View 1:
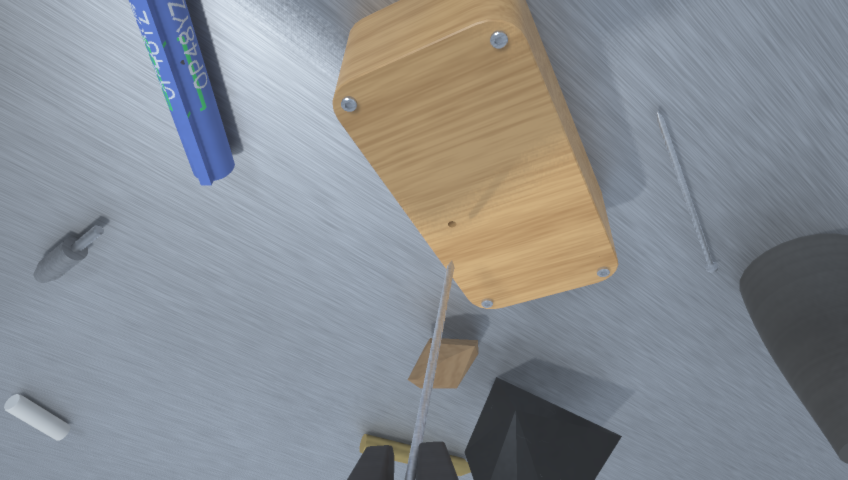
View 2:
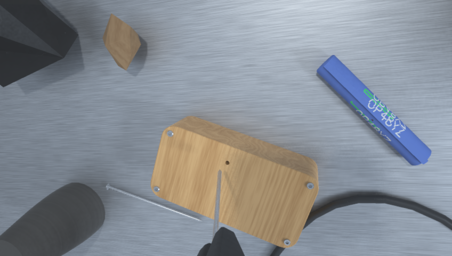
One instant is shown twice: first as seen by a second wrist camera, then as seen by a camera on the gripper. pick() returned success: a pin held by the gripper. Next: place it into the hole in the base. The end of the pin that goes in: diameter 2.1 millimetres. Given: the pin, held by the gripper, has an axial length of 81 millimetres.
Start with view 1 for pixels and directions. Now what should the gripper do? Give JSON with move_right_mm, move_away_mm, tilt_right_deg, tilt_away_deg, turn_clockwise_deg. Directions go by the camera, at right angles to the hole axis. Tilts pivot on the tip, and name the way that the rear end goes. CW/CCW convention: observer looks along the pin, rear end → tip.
{"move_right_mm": -0.1, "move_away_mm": -1.1, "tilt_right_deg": 6, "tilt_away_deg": 13, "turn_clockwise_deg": 0}
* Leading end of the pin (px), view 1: [452, 260]
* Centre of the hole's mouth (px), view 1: [452, 224]
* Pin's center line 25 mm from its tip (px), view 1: [440, 319]
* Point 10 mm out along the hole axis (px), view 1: [451, 249]
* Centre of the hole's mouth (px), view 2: [227, 162]
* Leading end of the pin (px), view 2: [219, 169]
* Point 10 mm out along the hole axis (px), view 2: [223, 168]
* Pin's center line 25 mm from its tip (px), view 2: [218, 191]
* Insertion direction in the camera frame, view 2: [0.25, -0.24, 0.94]
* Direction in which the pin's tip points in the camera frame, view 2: [0.01, -0.31, 0.95]
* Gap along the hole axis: 13.3 mm
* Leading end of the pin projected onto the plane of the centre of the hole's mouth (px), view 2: [225, 161]
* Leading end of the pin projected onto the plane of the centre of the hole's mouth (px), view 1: [452, 227]
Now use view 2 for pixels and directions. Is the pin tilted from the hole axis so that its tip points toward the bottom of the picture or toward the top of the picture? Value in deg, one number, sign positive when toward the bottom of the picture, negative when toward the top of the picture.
-4.0
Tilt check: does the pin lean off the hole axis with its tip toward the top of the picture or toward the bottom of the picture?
Up
